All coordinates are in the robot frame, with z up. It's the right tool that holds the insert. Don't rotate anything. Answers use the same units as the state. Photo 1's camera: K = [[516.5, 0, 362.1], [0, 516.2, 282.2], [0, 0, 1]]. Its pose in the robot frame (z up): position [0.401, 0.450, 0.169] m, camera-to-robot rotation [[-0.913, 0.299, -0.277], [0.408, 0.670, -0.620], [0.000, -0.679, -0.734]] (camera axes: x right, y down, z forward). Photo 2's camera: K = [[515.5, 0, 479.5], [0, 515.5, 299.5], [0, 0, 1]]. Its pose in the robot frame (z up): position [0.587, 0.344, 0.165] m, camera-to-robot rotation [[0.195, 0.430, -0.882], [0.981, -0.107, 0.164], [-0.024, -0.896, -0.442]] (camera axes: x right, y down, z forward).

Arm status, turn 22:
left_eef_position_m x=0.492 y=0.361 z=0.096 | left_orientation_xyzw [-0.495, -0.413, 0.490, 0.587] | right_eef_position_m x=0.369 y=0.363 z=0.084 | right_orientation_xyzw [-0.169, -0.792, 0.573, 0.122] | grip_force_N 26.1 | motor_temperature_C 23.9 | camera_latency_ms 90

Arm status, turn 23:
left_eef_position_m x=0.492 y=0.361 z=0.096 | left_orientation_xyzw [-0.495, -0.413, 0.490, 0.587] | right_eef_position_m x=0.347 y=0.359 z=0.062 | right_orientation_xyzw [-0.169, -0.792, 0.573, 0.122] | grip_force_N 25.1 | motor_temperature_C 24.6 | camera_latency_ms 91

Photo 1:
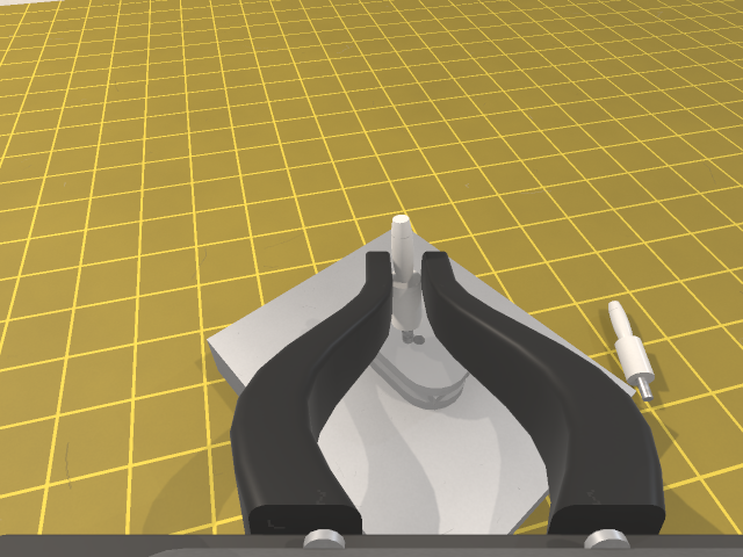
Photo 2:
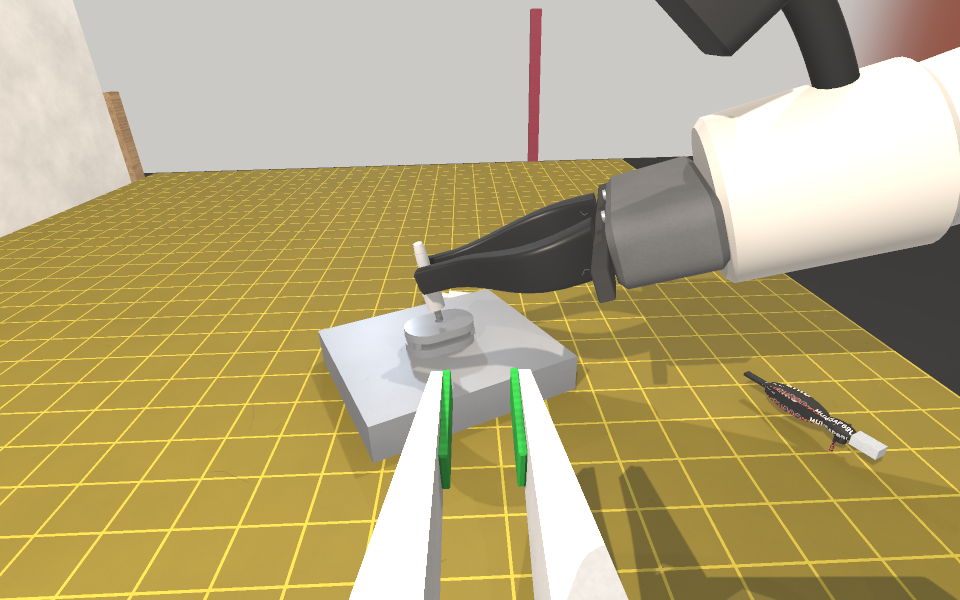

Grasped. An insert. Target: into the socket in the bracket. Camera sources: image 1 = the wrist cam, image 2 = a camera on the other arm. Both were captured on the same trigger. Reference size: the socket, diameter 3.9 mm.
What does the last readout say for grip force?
25.1 N

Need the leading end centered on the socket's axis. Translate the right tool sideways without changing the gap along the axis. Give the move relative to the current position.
x=-0.004 y=0.000 z=0.000
